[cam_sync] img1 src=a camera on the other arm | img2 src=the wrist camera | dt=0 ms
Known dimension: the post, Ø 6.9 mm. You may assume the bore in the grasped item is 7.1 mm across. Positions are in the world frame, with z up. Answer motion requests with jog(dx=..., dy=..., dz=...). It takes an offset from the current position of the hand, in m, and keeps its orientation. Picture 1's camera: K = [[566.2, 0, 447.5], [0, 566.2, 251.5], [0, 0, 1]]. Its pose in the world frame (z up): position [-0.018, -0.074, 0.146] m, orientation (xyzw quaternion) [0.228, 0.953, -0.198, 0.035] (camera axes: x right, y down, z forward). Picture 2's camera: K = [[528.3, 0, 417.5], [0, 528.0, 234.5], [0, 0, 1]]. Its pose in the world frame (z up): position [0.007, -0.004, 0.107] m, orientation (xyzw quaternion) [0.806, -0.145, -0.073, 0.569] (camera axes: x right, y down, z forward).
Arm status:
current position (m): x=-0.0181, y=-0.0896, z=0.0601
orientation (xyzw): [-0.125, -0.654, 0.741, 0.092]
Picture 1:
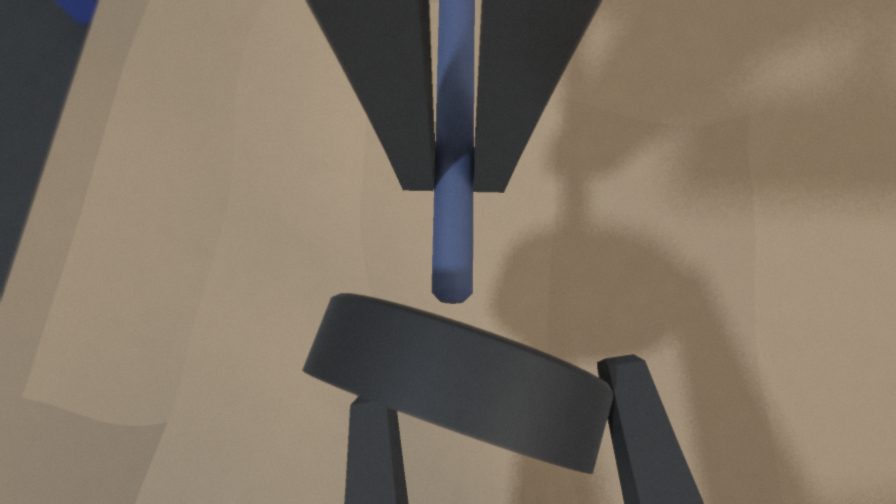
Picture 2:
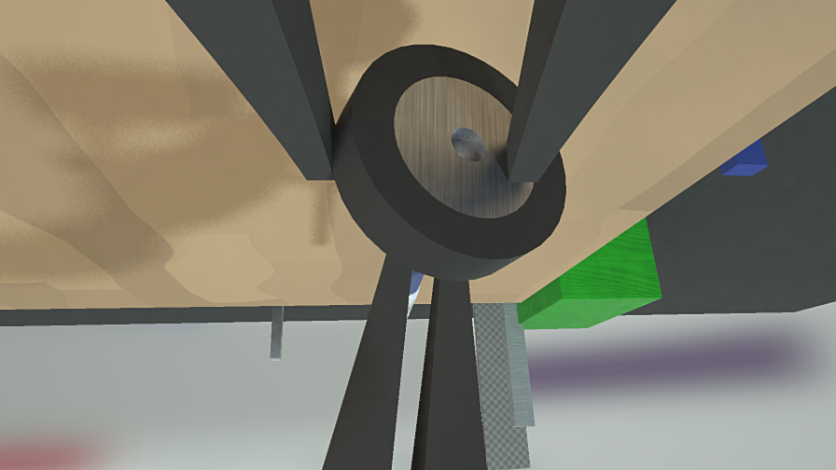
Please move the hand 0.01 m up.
jog(dx=0.0000, dy=0.0000, dz=0.0100)
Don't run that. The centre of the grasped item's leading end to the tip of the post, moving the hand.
jog(dx=-0.0004, dy=-0.0081, dz=-0.0023)
